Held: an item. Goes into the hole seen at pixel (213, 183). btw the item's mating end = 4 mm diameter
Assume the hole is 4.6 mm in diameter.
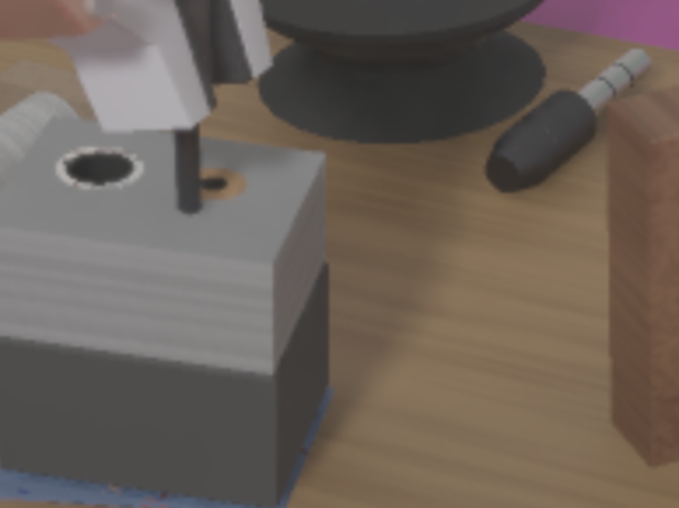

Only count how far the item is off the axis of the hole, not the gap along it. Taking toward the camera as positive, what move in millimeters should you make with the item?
-9 mm
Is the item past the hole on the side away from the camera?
No
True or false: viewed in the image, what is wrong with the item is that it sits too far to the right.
False
